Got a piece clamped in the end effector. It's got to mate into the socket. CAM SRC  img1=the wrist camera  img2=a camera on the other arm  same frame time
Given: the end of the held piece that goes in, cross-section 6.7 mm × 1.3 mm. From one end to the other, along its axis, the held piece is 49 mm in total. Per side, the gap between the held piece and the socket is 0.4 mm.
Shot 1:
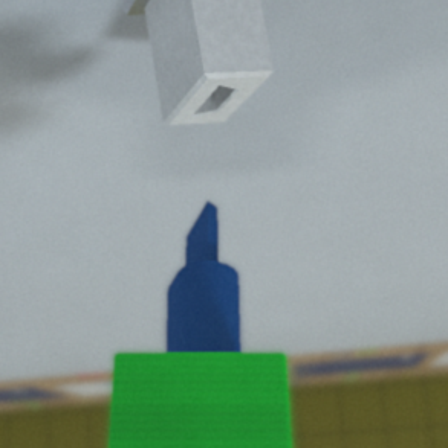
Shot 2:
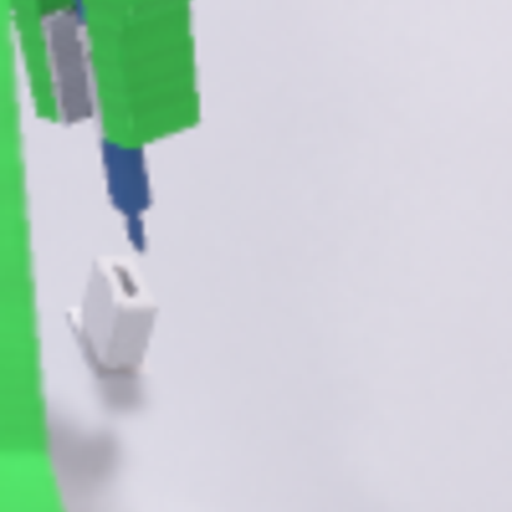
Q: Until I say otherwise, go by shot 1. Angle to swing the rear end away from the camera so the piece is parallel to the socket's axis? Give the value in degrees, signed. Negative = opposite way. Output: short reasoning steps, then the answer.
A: If it were straight, the piece would be seen about 78° from end-on
It's seen about 55° from end-on
Its rear end leans 78 - 55 = 23° towards the camera, so its tip points away from the camera
Final answer: +23
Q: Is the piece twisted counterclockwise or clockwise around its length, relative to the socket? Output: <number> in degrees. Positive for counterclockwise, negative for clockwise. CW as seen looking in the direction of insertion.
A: -3
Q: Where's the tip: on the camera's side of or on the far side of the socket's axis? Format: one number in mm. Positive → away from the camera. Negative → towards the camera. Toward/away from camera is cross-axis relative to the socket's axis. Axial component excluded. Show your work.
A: Shot 1: tip at (202, 219), socket at (216, 101)
Shot 2: tip at (138, 246), socket at (126, 280)
Let g be the gap along the axis, d the offset away from shot 1's camera, and s the offset to the right in shot 1
s ≈ -3.2 mm
In shot 1 it looks 11.0 mm out along the axis: 0.95 g + 0.32 d + 0.01 s = 11.0
In shot 2 it looks 0.4 mm across the axis (right is positive): 0.76 d + 0.65 s = 0.4
Solving: g = 10.5 mm, d = 3.3 mm
Final answer: +3.3
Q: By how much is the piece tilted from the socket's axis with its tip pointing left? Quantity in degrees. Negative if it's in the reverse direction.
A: -7
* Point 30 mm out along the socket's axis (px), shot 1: (270, 414)
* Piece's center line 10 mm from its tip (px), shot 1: (202, 308)
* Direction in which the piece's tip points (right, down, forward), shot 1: [0.00, -0.83, 0.56]
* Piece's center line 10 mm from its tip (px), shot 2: (128, 188)
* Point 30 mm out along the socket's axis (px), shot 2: (168, 130)
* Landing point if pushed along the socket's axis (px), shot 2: (124, 297)
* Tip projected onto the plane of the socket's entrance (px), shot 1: (185, 117)
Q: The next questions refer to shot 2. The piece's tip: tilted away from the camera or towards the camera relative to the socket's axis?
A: Towards
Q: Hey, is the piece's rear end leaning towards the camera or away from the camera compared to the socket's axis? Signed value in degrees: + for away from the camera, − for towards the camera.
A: +10
